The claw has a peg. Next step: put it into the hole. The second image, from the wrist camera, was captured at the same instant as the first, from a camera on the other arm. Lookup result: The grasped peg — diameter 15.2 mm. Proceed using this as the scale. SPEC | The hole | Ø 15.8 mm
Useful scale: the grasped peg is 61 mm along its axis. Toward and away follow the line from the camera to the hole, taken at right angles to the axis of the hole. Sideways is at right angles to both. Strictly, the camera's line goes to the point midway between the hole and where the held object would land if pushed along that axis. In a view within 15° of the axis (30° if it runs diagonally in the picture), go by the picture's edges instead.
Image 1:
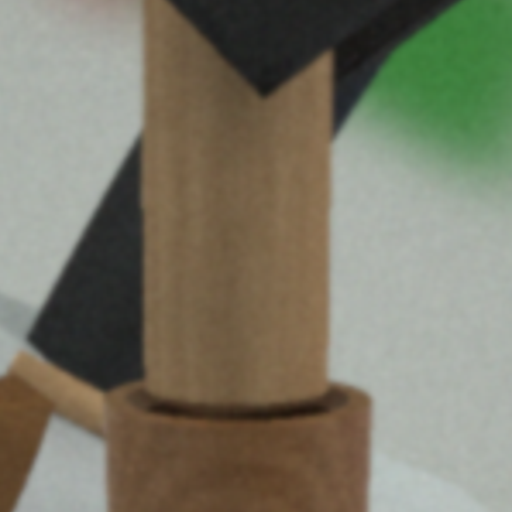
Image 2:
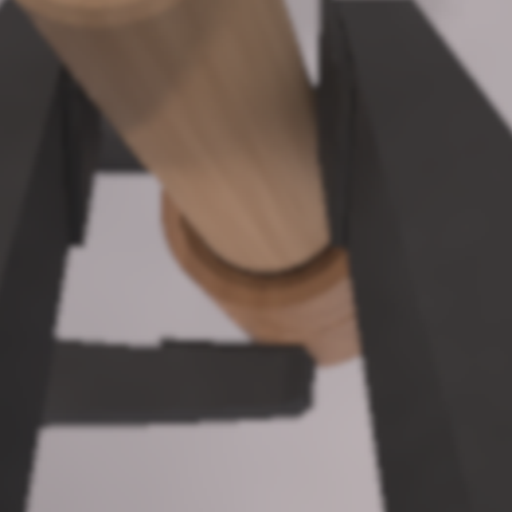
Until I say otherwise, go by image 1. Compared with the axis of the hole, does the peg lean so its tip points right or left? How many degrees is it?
0°
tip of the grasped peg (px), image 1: (236, 395)
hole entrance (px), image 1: (237, 396)
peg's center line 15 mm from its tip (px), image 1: (237, 215)
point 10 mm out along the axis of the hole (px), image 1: (238, 278)
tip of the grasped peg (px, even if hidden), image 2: (269, 197)
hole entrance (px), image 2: (270, 198)
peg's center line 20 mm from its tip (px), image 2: (234, 132)
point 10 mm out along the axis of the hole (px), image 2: (253, 168)
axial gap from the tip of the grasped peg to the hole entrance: 0.000 m
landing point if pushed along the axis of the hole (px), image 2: (270, 197)
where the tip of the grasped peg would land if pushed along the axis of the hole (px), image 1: (236, 396)
